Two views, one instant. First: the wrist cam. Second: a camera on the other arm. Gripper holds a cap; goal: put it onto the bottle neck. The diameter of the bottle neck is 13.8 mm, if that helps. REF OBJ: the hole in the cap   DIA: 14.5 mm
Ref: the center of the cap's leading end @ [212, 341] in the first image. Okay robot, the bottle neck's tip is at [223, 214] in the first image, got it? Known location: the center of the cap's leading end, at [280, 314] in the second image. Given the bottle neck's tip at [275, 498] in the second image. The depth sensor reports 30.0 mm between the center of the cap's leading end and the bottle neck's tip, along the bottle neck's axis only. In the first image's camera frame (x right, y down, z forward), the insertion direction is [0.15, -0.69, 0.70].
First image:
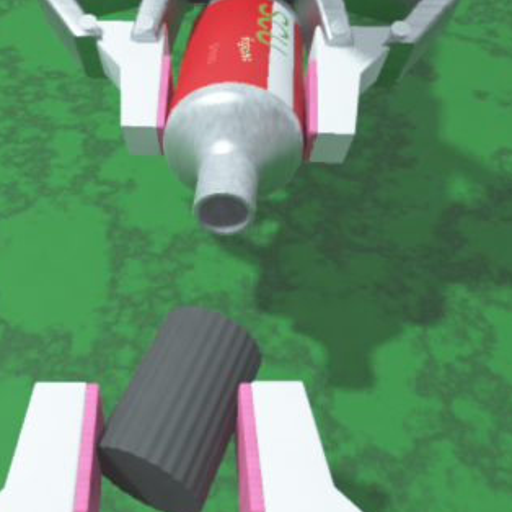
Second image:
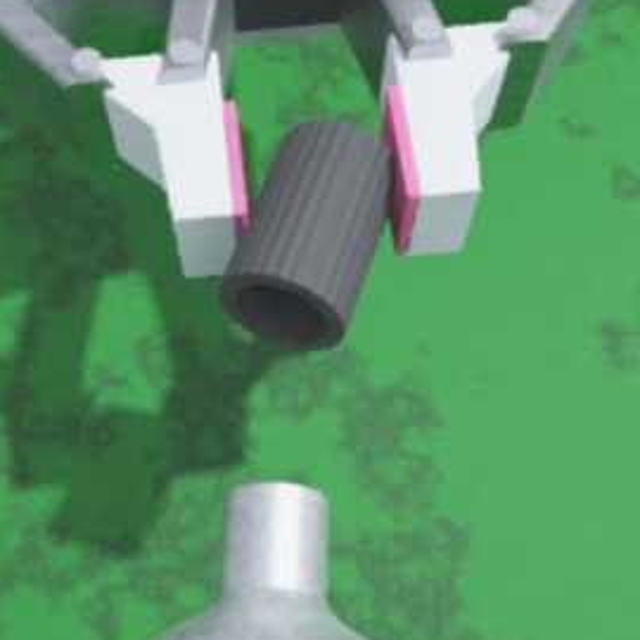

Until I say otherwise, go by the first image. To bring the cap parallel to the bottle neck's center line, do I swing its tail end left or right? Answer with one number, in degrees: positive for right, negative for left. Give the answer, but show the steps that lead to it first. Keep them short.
Leading end at [212, 341]
20 mm back along its center line: [168, 433]
If it were straight, that would be at [200, 441]
The difference has a component of 33.2 px left
At about 5.9 px/mm, that's 33.2 / 5.9 = 5.6 mm
Its tail end leans asin(5.6 / 20) = 16° that way, so its leading end points right
=> +16
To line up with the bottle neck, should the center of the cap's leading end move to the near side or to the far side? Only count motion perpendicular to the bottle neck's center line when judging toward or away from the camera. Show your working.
The first image: leading end at [212, 341], bottle neck at [223, 214]
The second image: leading end at [280, 314], bottle neck at [275, 498]
Let g be the gap along the axis, d the offset away from the first image's camera, and s the offset to the right in the first image
s ≈ 0.9 mm
In the first image it looks 24.3 mm out along the axis: 0.71 g + 0.71 d = 24.3
In the second image it looks 27.2 mm out along the axis: 0.95 g - 0.31 d - 0.02 s = 27.2
Solving: g = 30.0 mm, d = 4.2 mm
=> Near side
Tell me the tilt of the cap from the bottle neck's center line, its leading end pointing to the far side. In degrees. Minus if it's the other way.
-2
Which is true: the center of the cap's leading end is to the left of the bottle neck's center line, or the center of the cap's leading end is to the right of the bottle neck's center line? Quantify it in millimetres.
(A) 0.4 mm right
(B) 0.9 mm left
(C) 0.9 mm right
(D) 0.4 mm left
C
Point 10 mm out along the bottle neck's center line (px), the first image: [219, 248]
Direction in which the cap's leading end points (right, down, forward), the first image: [0.42, -0.65, 0.63]
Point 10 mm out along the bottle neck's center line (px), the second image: [279, 428]
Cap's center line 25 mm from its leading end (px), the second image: [332, 185]
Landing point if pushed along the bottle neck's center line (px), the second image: [270, 508]
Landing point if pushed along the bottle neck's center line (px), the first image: [225, 228]
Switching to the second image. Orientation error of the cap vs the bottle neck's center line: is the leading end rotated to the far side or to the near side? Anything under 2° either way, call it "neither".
neither
